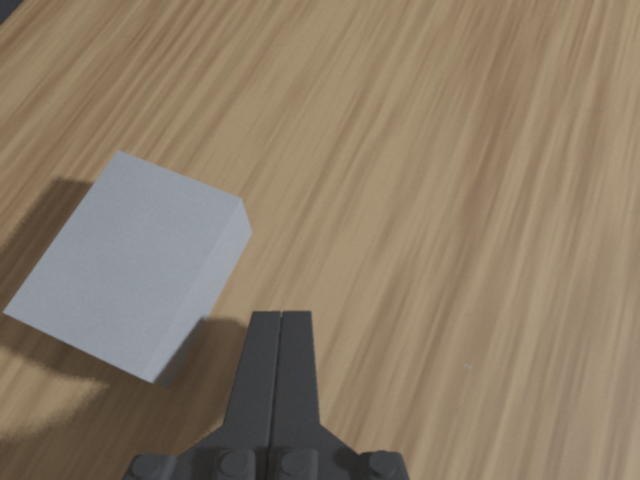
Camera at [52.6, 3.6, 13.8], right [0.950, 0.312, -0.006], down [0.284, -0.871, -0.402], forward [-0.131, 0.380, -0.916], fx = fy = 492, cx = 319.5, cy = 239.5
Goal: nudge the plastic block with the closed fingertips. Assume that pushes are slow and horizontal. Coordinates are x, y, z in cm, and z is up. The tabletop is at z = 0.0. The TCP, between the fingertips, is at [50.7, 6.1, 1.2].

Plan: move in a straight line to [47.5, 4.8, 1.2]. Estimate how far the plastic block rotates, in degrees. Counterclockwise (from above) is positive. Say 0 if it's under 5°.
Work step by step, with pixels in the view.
The push goes from [283, 332] to [149, 341].
In the view, it goes mostly left.
The center of mass is at [142, 267].
The push's line passes below the center of mass.
Pushing left, below the center of mass, turns it clockwise.
Answer: -26

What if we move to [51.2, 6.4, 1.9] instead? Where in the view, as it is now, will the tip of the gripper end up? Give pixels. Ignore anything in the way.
[306, 320]

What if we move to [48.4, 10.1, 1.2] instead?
[258, 181]
